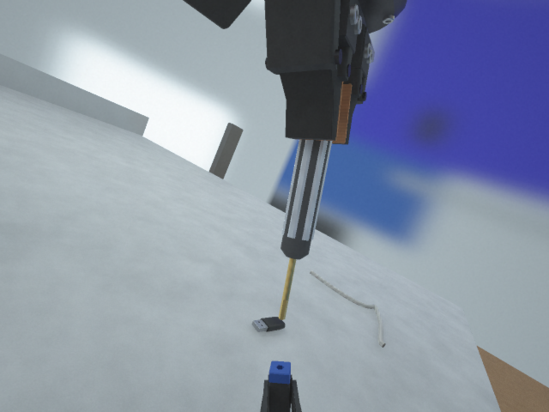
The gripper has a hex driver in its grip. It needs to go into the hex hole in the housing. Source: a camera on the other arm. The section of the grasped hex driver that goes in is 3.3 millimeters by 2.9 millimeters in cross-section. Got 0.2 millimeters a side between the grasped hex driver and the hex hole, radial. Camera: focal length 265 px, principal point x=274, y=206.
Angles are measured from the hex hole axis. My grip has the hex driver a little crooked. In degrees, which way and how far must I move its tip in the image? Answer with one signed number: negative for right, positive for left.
-11°
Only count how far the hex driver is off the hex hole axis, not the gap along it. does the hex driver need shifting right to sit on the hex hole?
no
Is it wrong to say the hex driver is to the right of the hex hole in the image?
No
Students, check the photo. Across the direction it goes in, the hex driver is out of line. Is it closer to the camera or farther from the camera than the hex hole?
Closer
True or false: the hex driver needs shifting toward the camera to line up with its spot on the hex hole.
False
